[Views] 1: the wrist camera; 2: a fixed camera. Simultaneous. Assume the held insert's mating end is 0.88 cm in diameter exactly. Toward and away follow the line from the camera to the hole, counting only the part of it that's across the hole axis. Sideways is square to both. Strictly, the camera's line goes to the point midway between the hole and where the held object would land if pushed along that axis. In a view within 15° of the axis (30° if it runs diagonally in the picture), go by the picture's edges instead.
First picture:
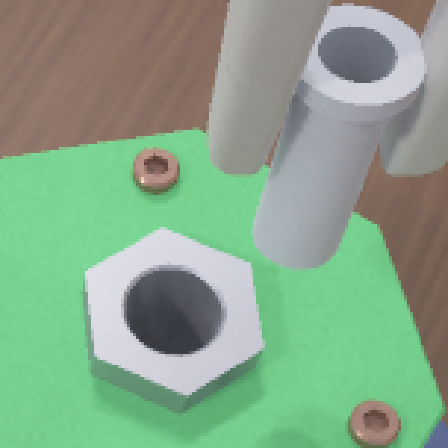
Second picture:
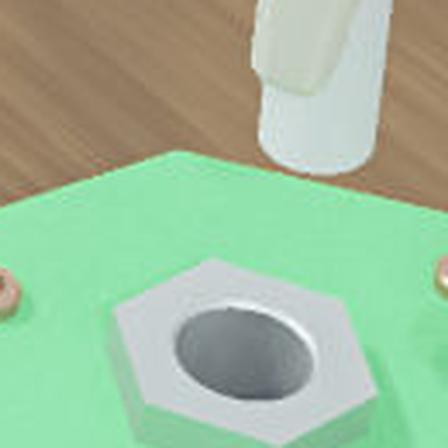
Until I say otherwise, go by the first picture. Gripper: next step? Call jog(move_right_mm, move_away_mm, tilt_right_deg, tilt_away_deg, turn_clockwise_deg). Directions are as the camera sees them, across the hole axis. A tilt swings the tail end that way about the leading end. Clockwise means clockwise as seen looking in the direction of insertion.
jog(-9.3, -4.1, 3, -5, 0)
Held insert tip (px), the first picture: (296, 235)
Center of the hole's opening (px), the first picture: (174, 309)
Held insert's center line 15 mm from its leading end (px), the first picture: (332, 127)
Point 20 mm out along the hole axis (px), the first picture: (207, 200)
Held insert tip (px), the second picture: (316, 138)
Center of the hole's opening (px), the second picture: (245, 350)
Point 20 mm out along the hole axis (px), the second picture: (294, 149)
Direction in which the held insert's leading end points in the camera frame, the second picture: [-0.11, 0.79, 0.61]
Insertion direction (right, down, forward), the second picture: [-0.21, 0.76, 0.62]
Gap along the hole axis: 14 mm
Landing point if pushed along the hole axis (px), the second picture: (283, 273)
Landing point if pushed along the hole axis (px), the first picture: (265, 306)
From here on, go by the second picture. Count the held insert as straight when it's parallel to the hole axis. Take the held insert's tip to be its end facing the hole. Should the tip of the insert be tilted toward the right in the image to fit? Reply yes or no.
no
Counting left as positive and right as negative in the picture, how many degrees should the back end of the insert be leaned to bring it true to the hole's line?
-6°
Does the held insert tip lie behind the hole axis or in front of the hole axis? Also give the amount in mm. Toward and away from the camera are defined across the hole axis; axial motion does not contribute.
10 mm behind
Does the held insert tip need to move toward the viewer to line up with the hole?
Yes
